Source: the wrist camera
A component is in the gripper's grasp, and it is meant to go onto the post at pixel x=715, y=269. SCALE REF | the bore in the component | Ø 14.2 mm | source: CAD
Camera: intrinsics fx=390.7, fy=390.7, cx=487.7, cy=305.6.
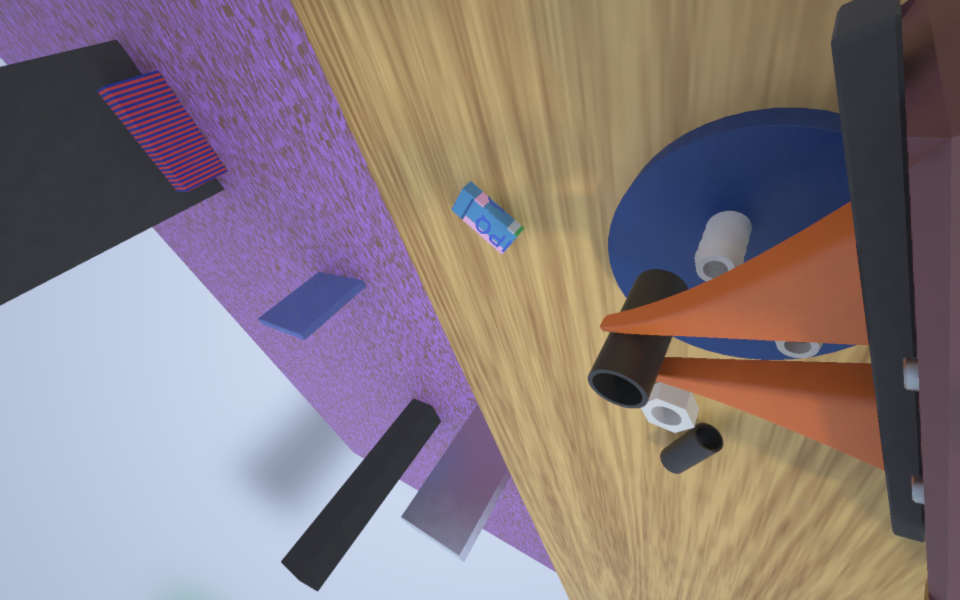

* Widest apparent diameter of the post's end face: 39 px
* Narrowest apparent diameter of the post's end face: 28 px
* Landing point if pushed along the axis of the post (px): (664,279)
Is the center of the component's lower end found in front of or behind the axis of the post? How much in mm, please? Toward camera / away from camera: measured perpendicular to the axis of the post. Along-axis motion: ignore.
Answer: 9.1 mm behind
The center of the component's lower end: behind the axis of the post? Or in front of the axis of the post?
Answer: Behind
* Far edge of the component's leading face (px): (656,304)
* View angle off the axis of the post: 37 degrees
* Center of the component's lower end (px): (661,288)
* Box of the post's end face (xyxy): [696, 255, 735, 283]
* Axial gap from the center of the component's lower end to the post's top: 4.9 mm
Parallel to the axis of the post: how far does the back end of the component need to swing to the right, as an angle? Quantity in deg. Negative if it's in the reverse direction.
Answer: 1
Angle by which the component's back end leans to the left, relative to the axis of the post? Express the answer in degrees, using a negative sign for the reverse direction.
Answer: 1
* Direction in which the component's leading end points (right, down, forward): [0.52, -0.69, 0.51]
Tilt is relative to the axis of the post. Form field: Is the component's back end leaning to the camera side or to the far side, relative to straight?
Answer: The back end leans 5° to the far side.
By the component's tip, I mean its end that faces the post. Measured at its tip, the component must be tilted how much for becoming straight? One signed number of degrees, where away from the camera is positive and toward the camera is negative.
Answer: +5°
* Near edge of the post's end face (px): (721,256)
